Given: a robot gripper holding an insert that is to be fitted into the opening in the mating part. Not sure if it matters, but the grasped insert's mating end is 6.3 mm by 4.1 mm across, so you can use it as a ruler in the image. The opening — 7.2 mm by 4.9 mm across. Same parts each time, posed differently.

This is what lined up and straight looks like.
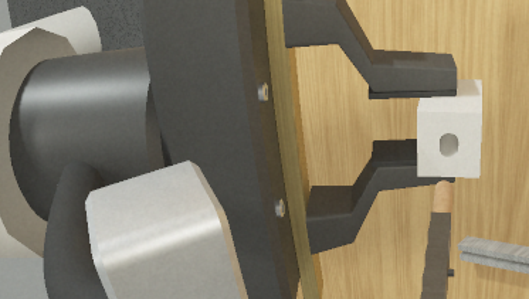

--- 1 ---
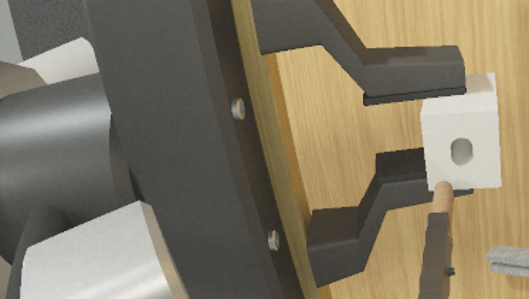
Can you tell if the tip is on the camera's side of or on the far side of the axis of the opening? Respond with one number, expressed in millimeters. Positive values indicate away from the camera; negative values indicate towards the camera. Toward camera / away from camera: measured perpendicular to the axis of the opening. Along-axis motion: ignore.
9.1
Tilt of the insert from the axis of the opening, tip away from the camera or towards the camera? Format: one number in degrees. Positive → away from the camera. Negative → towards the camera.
0
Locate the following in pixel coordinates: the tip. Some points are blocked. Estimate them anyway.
x=444, y=192
